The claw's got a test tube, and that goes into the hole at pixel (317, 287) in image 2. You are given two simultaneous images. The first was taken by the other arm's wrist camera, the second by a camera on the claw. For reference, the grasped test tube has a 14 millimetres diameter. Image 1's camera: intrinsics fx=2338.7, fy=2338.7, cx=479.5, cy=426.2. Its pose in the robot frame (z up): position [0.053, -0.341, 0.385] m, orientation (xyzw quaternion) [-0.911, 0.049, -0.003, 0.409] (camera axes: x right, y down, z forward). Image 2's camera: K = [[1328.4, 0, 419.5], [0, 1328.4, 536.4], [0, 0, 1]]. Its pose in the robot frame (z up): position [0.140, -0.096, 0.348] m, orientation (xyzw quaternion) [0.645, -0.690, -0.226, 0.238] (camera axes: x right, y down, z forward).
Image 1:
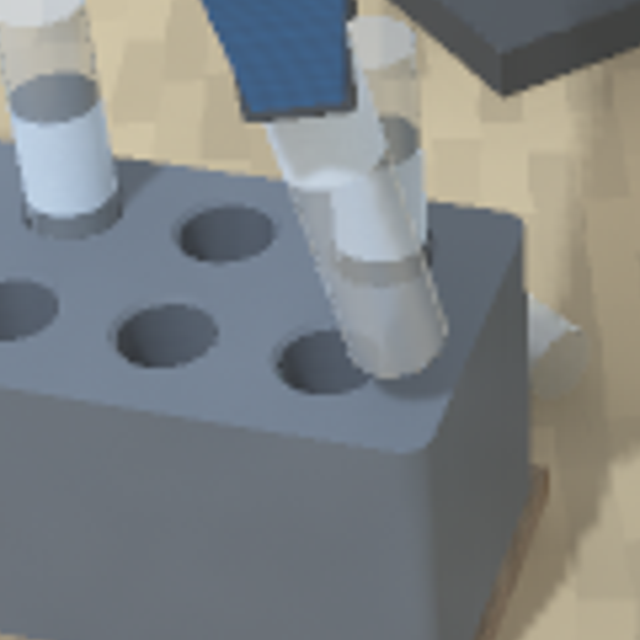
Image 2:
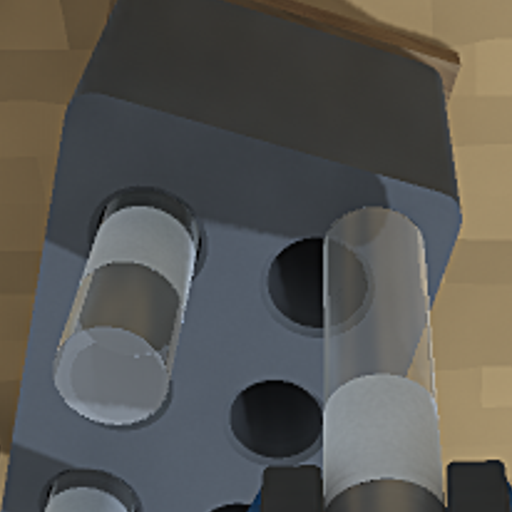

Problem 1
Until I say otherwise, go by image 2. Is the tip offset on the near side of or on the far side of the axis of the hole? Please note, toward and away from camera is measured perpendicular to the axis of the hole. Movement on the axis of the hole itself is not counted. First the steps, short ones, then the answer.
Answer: Image 2: tip at (373, 244), hole at (317, 287)
Image 1: tip at (400, 347), hole at (329, 356)
Let g be the gap along the axis, d the offset away from image 2's camera, and s the offset to the right in image 2
s ≈ 8.0 mm
In image 2 it looks -6.3 mm out along the axis: 0.47 g + 0.88 d - 0.04 s = -6.3
In image 1 it looks 0.3 mm out along the axis: 0.77 g + 0.08 d - 0.63 s = 0.3
Solving: g = 8.1 mm, d = -11.1 mm
Final answer: Near side

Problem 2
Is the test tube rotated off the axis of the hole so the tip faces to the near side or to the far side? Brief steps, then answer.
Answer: Tip at (373, 244)
30 mm back along its center line: (379, 395)
If it were straight, that would be at (376, 355)
The difference has a component of 42.3 px to the far side
At about 7.0 px/mm, that's 42.3 / 7.0 = 6.0 mm
Its tail end leans asin(6.0 / 30) = 12° that way, so its tip points to the near side
Final answer: Near side

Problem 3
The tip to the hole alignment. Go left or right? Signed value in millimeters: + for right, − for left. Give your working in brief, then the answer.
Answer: Tip at (373, 244), hole at (317, 287)
Gap along the axis ≈ 8.1 mm
Pushed straight in, it lands at (373, 219)
Its miss has a component of 54.7 px right
Scale that way ≈ 6.86 px/mm
Offset = 54.7 / 6.86 = 8.0 mm
Final answer: -8.0
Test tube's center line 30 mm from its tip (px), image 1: (341, 177)
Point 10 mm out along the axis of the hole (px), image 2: (315, 320)
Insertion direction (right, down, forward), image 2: [-0.04, -0.62, 0.78]
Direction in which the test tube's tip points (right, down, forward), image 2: [-0.05, -0.77, 0.64]
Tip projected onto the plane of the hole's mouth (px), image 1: (404, 391)
